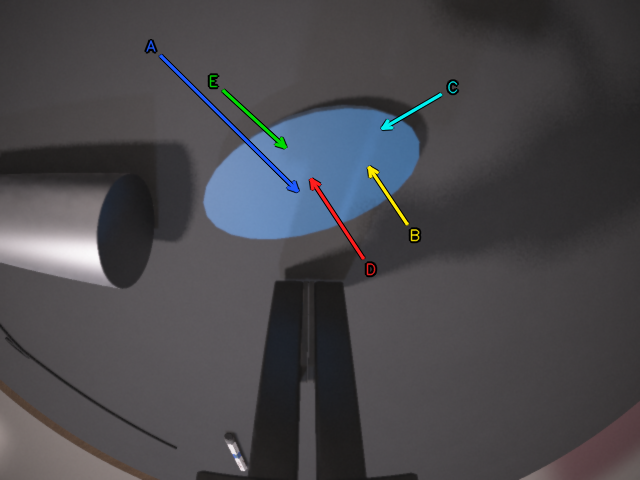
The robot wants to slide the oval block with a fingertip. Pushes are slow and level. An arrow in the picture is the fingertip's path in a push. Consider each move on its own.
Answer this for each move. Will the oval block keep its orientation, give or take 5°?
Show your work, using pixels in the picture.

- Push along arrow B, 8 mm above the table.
Center of mass: [307, 171]
Path: [407, 223] to [369, 167]
Looking along the push, its line passes 18 mm right of the center of mass.
Pushing on the right turns it counterclockwise.
Answer: No

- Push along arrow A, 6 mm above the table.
Center of mass: [307, 171]
Path: [160, 56] to [297, 190]
Looking along the push, its line passes 8 mm right of the center of mass.
Pushing on the right turns it counterclockwise.
Answer: No
